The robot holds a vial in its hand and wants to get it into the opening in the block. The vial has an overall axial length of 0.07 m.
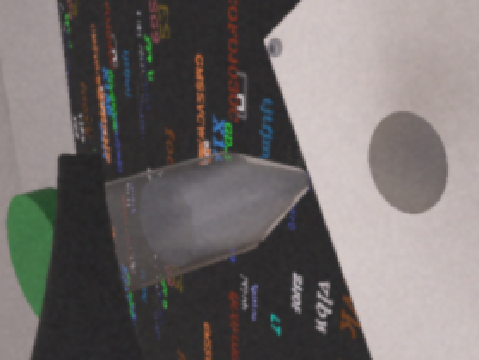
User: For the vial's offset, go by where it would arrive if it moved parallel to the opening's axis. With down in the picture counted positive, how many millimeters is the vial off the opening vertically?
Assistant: -2.1 mm
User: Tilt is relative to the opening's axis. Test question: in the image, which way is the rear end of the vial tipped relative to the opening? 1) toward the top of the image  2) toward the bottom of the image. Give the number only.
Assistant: 2
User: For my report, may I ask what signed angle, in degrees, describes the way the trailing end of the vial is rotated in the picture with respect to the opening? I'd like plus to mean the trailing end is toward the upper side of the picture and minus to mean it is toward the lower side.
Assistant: -3°
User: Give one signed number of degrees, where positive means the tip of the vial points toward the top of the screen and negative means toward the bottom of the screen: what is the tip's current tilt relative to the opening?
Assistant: 3
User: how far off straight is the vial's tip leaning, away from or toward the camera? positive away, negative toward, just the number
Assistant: +12°
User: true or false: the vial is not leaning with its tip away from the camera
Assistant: false
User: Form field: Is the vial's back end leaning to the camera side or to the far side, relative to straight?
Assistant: The back end leans 12° to the camera side.
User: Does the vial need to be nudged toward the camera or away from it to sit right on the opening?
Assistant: Toward it
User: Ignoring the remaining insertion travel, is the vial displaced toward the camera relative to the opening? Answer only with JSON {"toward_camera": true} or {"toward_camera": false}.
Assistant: {"toward_camera": false}
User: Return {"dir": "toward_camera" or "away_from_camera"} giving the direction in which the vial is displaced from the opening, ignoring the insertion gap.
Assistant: {"dir": "away_from_camera"}
